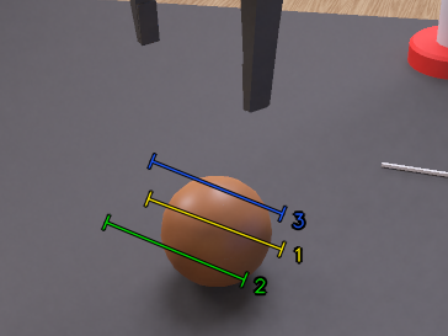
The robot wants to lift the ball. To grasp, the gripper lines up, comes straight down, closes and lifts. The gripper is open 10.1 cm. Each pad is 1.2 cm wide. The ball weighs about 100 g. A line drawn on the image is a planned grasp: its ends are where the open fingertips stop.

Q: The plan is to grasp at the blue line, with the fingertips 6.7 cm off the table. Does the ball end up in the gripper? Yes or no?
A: No
